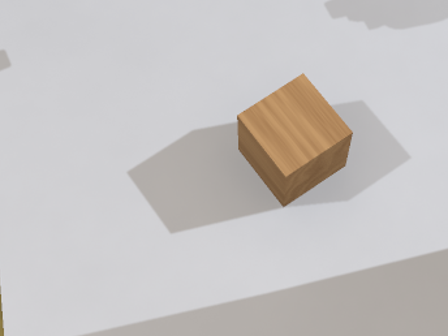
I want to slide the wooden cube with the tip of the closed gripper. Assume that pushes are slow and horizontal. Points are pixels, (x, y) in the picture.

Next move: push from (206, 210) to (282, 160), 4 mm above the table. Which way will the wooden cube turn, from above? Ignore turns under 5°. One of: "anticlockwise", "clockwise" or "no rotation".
no rotation
